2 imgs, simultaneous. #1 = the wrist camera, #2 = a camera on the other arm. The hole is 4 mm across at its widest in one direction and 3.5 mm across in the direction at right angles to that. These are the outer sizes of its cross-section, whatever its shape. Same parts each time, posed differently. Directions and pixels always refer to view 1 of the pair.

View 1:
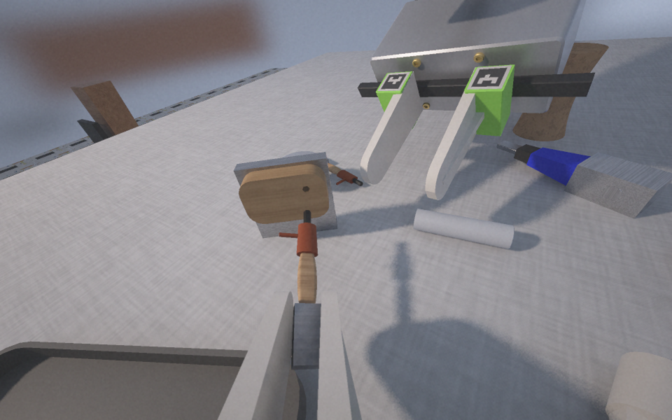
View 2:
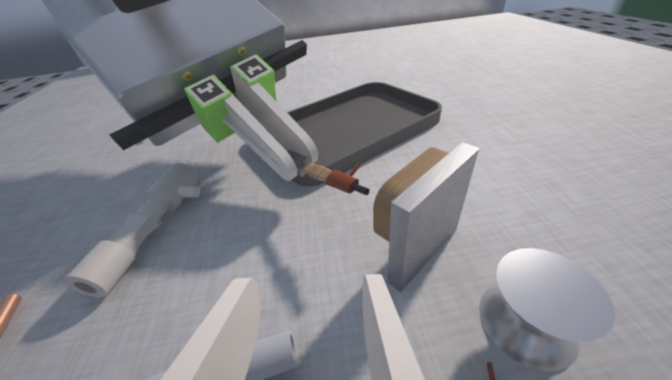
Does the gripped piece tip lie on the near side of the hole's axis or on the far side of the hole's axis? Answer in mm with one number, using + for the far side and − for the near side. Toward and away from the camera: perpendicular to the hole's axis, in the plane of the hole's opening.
+5.1
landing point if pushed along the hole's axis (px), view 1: (308, 197)

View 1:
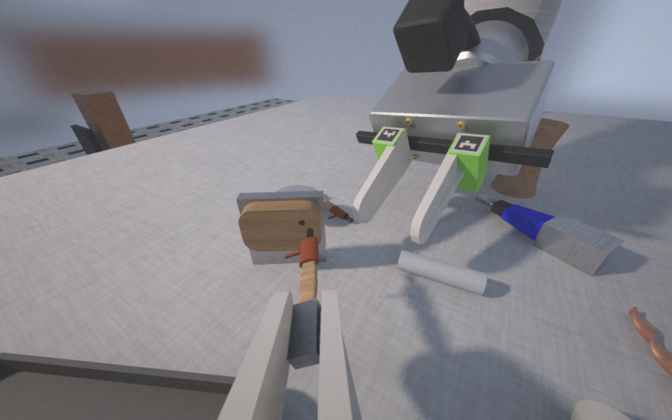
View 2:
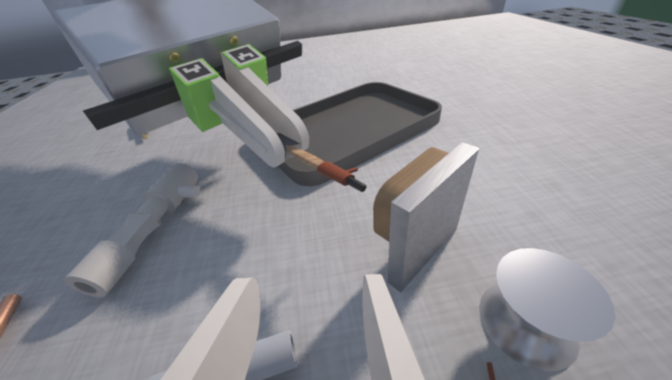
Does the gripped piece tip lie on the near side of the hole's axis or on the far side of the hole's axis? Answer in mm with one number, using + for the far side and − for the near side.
-2.3
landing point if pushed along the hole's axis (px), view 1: (311, 220)
